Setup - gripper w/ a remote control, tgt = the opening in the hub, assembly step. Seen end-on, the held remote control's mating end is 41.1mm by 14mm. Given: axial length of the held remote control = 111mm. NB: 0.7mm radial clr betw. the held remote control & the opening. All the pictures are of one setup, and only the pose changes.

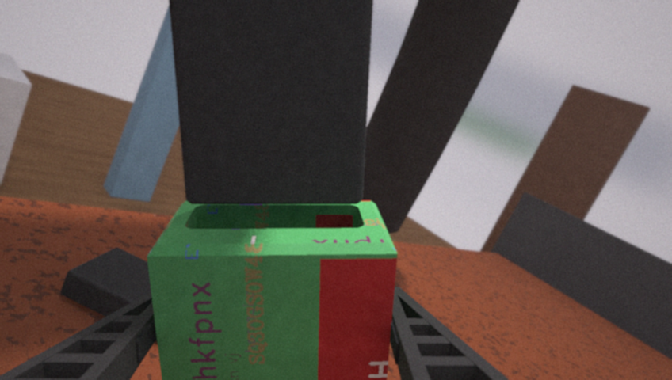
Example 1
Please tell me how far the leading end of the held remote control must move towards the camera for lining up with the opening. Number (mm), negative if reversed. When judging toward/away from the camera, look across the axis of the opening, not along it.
0
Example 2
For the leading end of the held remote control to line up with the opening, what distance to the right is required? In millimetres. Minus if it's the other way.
0
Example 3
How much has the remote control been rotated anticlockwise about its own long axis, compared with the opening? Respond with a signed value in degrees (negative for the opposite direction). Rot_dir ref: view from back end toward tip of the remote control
0
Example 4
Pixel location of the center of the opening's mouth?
(277, 215)
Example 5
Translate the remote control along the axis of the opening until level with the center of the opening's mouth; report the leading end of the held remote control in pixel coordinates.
(277, 215)
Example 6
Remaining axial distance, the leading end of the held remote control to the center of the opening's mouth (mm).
5 mm

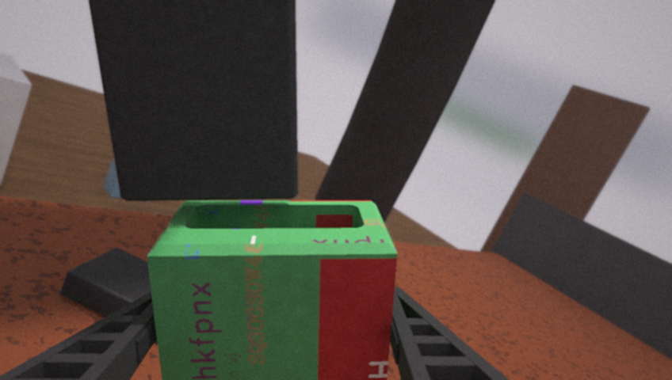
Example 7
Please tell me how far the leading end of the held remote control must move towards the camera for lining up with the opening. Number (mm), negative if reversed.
4
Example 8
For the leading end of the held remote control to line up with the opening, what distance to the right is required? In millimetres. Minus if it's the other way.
15
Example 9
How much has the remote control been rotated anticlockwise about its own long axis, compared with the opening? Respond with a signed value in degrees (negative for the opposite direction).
0
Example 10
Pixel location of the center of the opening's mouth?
(277, 215)
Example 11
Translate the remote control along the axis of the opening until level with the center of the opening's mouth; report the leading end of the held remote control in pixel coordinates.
(216, 212)
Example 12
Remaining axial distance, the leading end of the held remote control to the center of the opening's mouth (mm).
6 mm

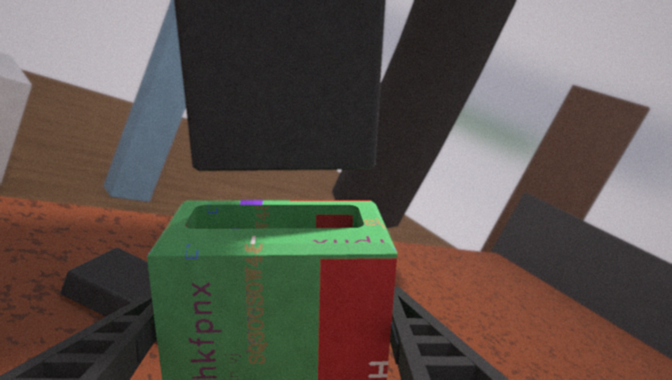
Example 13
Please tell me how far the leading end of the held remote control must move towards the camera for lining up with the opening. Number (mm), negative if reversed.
-1
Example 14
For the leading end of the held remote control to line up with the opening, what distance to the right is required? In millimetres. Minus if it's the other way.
-2
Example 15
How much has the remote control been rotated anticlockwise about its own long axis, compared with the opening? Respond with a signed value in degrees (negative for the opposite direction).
1
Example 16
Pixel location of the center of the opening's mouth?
(277, 215)
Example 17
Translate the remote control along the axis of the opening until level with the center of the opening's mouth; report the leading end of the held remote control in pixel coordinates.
(286, 217)
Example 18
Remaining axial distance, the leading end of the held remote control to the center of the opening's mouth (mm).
15 mm

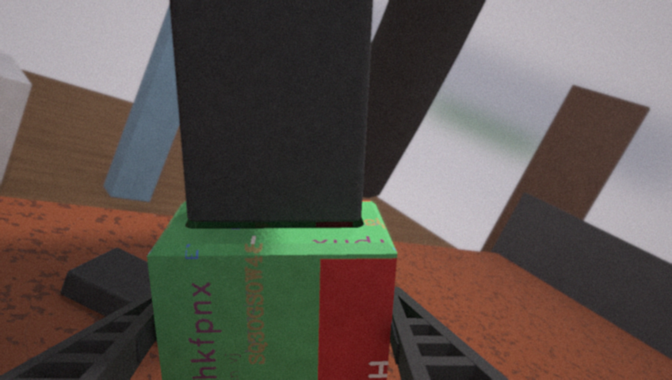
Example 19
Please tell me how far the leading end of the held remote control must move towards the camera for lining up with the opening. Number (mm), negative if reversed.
0
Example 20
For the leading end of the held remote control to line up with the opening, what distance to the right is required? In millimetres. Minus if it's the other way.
0
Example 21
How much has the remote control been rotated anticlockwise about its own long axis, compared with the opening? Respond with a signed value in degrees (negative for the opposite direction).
0
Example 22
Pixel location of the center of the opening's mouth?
(277, 215)
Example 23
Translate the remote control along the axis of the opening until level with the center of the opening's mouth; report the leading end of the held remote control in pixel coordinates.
(276, 215)
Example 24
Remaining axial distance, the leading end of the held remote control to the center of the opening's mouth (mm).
1 mm

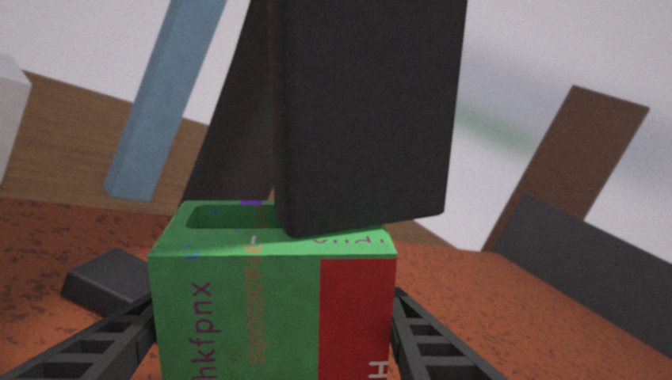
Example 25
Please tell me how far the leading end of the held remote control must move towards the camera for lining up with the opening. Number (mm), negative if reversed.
-1
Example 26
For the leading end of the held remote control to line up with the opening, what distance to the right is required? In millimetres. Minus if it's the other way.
-21
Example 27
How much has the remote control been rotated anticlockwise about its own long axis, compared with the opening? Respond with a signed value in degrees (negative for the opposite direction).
17
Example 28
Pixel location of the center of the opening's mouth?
(277, 215)
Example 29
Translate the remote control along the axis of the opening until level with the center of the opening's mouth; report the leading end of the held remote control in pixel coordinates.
(360, 219)
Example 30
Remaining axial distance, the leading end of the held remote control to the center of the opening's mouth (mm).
1 mm

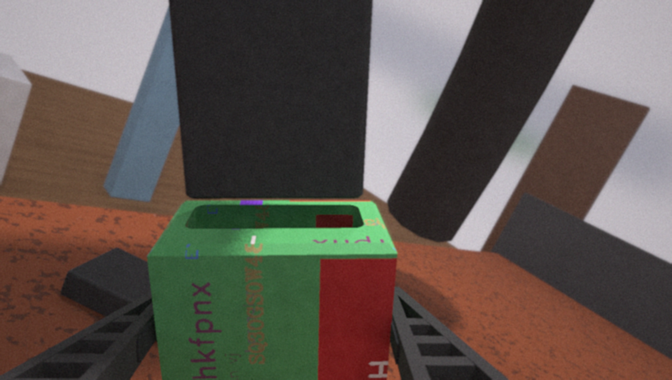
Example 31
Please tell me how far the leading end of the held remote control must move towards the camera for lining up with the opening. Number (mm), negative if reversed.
0
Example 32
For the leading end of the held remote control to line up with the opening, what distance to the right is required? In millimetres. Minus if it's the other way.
0
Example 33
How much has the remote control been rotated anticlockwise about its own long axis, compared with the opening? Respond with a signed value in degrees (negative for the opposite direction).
0
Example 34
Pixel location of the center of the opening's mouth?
(277, 215)
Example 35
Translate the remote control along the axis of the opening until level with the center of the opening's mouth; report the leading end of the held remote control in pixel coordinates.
(277, 215)
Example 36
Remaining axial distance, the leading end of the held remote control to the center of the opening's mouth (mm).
7 mm

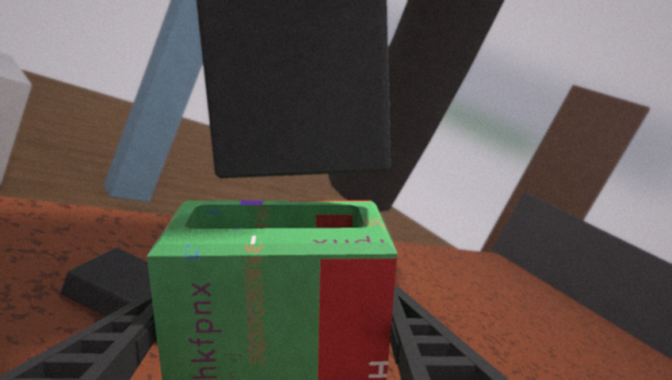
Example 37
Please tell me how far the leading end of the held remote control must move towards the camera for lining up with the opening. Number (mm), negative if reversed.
1
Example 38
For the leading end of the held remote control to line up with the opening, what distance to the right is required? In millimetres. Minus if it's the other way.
-7
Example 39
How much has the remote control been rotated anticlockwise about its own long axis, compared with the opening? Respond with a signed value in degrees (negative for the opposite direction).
-6
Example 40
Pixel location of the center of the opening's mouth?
(277, 215)
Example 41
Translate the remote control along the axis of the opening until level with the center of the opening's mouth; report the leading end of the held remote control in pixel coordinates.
(304, 214)
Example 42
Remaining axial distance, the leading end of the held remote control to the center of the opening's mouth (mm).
12 mm

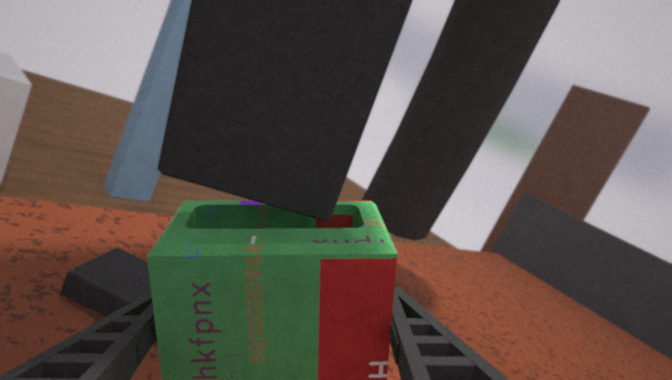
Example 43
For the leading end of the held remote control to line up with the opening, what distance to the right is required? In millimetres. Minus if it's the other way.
7
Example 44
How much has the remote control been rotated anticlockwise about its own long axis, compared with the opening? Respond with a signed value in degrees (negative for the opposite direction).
-2
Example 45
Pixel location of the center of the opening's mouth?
(277, 215)
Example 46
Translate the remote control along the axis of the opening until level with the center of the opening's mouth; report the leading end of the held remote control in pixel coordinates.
(250, 216)
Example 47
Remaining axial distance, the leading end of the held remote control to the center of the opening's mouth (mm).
7 mm
